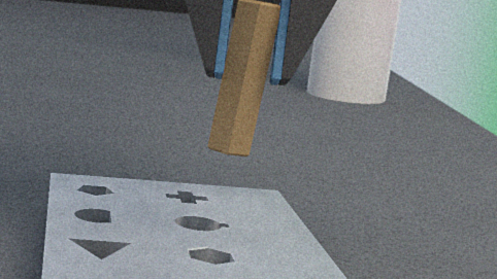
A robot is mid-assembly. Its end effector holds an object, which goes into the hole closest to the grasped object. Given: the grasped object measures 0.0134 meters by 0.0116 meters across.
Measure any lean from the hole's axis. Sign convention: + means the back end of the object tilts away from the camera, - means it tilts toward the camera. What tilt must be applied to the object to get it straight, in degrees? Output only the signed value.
-3

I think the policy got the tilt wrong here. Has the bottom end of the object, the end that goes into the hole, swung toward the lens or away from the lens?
toward

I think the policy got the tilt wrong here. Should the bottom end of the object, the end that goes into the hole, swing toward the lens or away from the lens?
away

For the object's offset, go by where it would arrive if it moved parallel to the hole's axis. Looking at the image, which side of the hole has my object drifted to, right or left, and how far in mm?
Right, 1 mm

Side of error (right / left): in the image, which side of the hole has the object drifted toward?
Right

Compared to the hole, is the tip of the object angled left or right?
Left.

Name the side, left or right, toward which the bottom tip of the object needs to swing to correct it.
right

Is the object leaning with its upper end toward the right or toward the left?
Its upper end is leaning toward the right.
